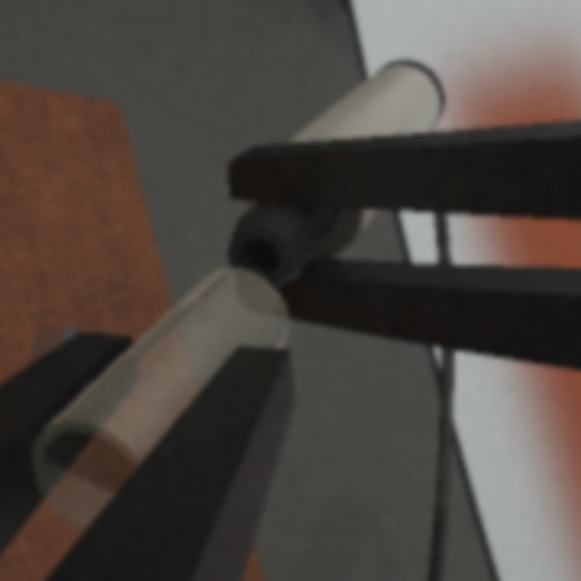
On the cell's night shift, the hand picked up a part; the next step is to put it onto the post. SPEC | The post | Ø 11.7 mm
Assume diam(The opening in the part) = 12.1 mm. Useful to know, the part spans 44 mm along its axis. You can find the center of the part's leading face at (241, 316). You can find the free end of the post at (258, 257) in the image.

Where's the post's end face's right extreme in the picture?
(290, 259)
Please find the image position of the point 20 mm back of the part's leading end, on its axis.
(184, 379)
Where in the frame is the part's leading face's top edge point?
(235, 267)
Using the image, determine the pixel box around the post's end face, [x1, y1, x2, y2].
[228, 226, 290, 288]
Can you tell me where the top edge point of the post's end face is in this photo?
(255, 226)
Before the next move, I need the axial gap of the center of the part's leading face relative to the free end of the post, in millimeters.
2.6
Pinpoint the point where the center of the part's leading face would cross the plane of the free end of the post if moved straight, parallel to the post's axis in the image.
(247, 308)
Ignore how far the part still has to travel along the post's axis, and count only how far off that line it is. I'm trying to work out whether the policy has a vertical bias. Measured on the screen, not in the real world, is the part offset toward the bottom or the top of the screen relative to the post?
Bottom
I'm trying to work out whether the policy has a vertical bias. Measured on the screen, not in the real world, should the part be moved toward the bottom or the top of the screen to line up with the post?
Top
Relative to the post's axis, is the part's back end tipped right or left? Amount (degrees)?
2° left
